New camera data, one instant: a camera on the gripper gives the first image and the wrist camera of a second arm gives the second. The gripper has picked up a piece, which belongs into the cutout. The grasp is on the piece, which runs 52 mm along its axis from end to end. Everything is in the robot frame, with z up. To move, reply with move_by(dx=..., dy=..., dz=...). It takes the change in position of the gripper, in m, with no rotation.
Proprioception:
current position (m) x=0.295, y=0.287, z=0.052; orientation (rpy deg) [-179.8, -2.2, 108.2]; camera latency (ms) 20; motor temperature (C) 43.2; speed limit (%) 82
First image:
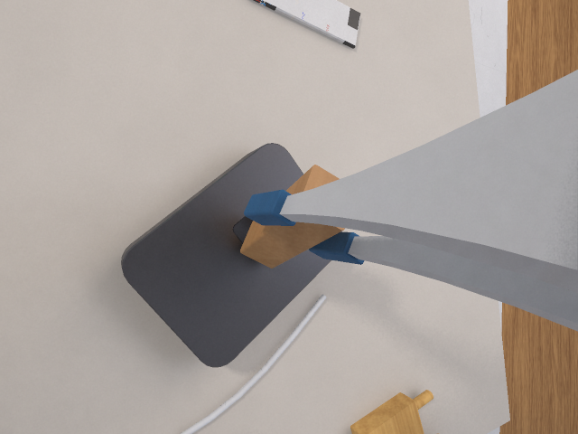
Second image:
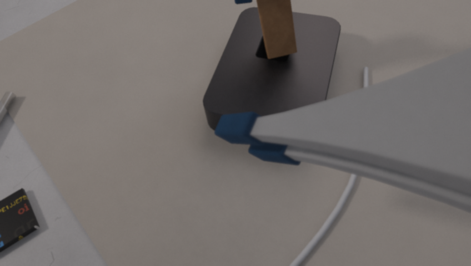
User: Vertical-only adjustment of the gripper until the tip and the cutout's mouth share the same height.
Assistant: move_by(dx=0.000, dy=0.000, dz=-0.003)
